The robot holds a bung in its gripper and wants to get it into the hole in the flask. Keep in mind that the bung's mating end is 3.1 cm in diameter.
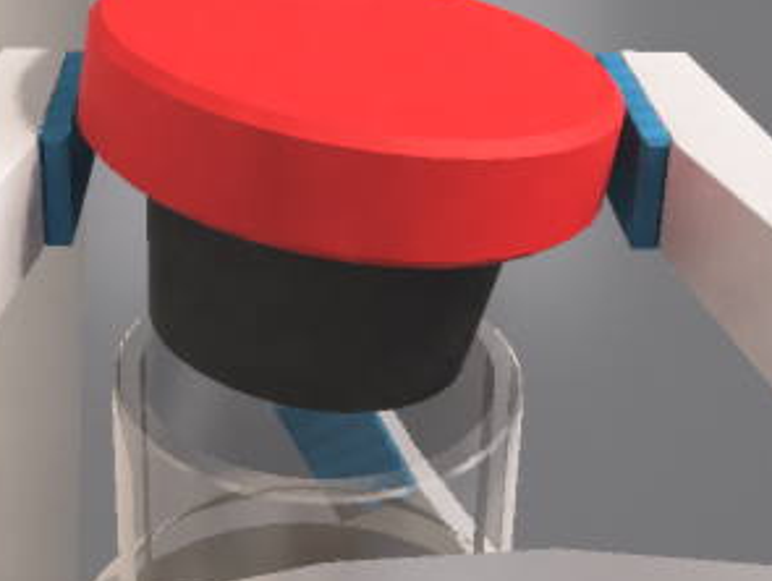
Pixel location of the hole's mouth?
(316, 364)
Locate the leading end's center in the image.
(306, 321)
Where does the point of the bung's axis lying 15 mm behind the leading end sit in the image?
(335, 161)
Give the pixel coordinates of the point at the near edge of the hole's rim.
(315, 479)
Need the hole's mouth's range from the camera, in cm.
13.3 cm
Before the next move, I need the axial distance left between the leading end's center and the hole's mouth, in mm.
6.0
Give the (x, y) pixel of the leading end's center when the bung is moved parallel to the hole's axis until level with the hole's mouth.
(305, 380)
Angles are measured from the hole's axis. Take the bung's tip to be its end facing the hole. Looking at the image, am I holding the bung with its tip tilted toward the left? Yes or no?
Yes
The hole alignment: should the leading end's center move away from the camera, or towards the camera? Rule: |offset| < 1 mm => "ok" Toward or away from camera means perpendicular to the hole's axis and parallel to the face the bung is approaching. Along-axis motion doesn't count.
Away
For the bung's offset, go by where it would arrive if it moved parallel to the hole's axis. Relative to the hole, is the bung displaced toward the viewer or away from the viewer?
Toward the viewer
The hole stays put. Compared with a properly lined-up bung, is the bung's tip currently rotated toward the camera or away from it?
The tip is rotated 4° toward the camera.
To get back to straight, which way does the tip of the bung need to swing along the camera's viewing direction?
Away from the camera
